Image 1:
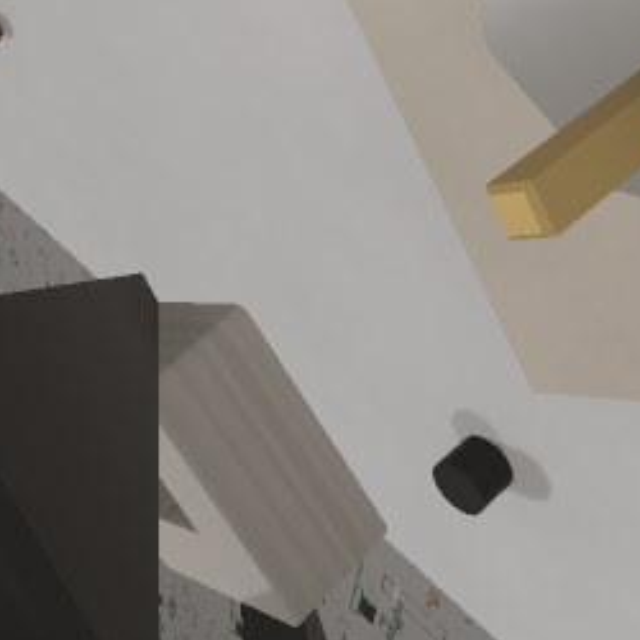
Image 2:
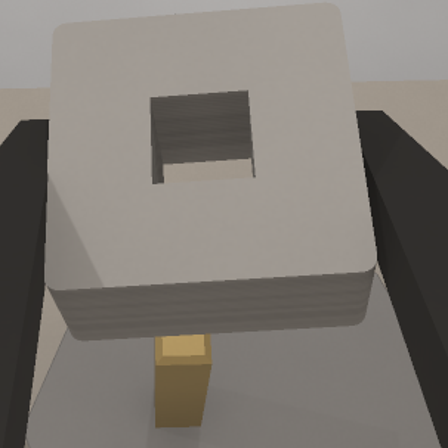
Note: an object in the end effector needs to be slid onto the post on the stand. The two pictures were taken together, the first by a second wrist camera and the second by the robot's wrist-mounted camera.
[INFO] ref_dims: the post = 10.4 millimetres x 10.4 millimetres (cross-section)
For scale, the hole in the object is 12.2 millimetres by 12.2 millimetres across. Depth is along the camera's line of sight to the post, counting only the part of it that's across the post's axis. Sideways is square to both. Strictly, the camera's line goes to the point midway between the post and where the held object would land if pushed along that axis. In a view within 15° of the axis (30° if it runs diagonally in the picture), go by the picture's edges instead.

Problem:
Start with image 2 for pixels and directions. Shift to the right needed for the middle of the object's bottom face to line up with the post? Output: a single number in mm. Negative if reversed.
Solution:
-2.1
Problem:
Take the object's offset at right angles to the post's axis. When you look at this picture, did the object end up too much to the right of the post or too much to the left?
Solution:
right
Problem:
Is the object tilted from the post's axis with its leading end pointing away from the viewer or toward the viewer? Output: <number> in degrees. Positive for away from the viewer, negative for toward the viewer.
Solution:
-1
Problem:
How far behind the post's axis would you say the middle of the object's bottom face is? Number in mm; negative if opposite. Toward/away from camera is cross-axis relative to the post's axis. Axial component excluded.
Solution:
0.3
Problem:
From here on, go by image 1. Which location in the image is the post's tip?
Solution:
(515, 214)
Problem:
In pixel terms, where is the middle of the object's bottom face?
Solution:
(245, 408)
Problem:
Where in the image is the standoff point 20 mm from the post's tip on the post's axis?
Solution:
(435, 277)
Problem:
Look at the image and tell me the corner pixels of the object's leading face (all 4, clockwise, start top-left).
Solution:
(117, 299), (242, 302), (393, 534), (246, 489)
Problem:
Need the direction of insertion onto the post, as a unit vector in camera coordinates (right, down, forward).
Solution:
[0.75, -0.49, 0.45]
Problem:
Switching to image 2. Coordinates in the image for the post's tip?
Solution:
(183, 335)
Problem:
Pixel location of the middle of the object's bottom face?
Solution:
(209, 200)
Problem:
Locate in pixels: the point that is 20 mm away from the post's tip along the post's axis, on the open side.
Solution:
(185, 299)
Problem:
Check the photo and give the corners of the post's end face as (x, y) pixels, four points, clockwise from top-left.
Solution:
(161, 315), (202, 314), (204, 355), (162, 356)
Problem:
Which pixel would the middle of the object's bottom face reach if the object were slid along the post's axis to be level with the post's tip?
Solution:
(194, 334)
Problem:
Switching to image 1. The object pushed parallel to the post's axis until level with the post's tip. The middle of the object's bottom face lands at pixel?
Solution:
(510, 203)
